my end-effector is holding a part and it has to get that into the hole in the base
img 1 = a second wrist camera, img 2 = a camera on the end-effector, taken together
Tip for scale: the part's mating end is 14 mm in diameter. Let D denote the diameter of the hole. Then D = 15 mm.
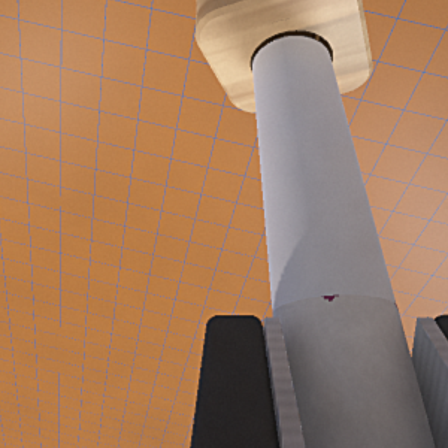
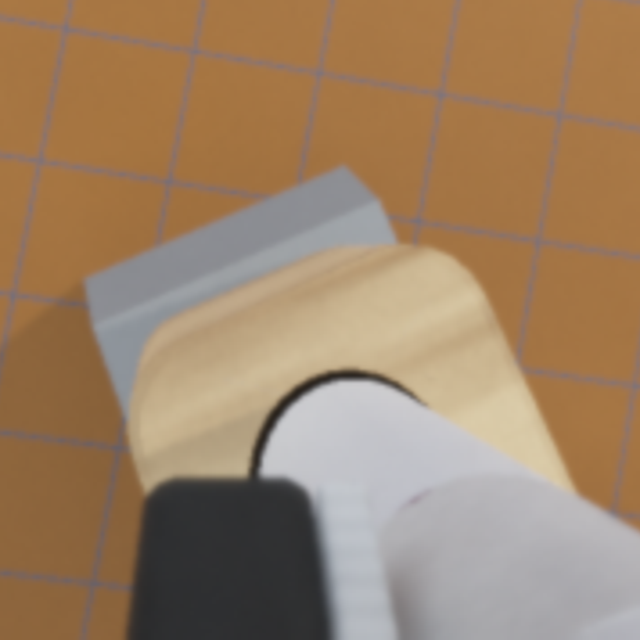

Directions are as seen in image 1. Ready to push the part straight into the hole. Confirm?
Yes. It's lined up and straight, so guide it straight in.
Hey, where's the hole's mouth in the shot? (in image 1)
[291, 61]
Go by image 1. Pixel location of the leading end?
[290, 61]
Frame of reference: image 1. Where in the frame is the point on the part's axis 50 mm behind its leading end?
[350, 409]
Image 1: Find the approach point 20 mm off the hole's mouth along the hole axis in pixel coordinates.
[307, 155]
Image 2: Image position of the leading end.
[357, 488]
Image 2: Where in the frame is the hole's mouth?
[354, 485]
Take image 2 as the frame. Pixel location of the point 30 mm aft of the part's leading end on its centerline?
[450, 599]
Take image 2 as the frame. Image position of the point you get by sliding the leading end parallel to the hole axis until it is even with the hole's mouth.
[357, 488]
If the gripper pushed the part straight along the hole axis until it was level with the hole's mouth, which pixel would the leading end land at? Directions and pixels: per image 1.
[290, 61]
